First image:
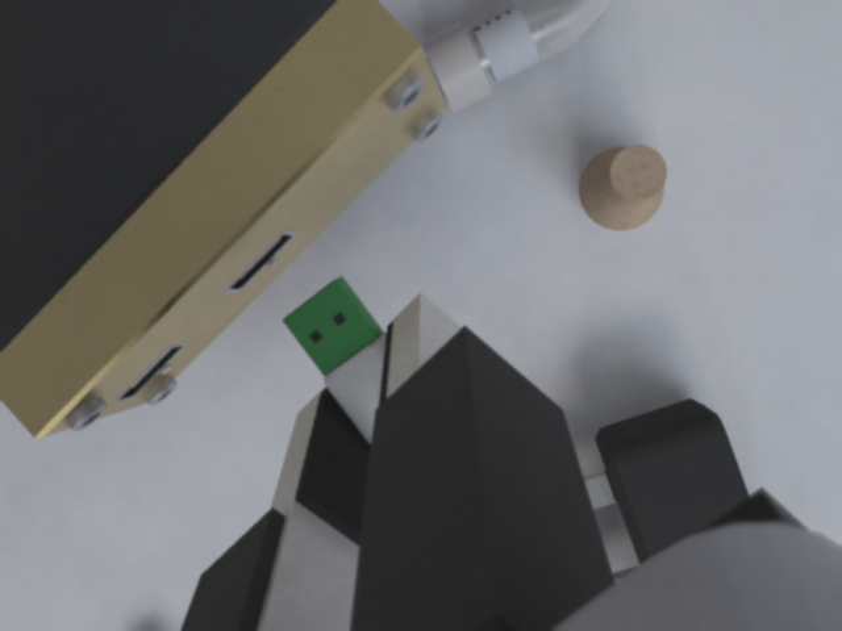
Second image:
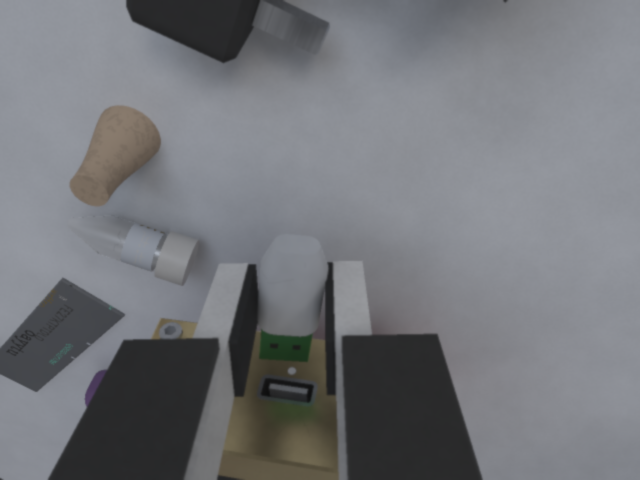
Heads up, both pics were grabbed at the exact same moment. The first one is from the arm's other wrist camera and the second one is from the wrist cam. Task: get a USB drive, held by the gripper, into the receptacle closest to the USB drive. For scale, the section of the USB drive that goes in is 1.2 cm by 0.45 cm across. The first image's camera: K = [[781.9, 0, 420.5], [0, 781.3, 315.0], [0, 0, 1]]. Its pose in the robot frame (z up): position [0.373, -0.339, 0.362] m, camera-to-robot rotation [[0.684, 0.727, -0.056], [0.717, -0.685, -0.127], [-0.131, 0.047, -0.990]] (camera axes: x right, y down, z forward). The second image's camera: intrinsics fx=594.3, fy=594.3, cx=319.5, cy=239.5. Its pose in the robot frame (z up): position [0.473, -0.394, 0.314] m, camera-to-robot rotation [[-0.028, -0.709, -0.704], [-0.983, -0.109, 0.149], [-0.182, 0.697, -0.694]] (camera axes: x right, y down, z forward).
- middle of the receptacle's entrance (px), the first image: (261, 262)
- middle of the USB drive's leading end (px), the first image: (311, 297)
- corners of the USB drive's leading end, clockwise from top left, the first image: (280, 320), (333, 279), (342, 274), (291, 314)
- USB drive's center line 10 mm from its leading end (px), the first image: (347, 345)
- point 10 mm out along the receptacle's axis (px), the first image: (302, 306)
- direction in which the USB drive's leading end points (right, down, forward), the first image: [-0.59, -0.80, -0.04]
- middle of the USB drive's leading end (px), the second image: (283, 353)
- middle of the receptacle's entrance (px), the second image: (287, 390)
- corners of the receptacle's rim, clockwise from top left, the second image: (265, 377), (314, 384), (310, 403), (259, 395)
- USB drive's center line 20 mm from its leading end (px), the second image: (290, 298)
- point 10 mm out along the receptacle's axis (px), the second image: (284, 367)
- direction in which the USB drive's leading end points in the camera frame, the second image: [-0.11, 0.74, 0.66]
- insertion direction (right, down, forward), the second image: [0.03, 0.71, 0.70]
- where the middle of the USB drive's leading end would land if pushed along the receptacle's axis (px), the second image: (286, 374)
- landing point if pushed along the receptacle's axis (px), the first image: (274, 257)

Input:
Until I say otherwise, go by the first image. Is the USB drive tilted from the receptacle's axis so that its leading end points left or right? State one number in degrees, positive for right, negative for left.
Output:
6

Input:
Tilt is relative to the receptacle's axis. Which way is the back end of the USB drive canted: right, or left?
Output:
It's canted left.

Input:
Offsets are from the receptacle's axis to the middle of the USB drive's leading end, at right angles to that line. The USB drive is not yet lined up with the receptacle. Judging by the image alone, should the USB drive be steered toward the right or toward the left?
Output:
Toward the left

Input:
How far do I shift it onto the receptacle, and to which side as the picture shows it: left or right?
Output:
2 mm to the left

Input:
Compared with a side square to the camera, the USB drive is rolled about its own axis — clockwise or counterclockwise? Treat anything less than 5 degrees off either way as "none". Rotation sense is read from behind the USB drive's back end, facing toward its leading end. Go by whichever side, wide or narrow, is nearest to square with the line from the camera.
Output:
counterclockwise

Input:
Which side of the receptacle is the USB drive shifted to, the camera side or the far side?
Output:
The far side, 4 mm.

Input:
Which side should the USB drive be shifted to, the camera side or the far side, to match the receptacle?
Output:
The camera side, 4 mm.

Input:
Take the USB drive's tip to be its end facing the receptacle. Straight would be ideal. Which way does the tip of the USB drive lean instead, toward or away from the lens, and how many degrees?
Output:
Toward the lens, 6°

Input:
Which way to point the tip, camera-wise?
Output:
Away from the camera.

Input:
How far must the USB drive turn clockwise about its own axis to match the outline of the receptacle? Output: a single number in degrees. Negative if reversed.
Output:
11

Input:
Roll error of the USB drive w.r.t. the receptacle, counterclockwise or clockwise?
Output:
counterclockwise

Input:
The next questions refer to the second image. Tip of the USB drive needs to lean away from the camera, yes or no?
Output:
Yes

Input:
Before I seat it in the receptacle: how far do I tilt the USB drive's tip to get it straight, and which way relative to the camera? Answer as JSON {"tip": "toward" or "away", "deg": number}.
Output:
{"tip": "away", "deg": 2}
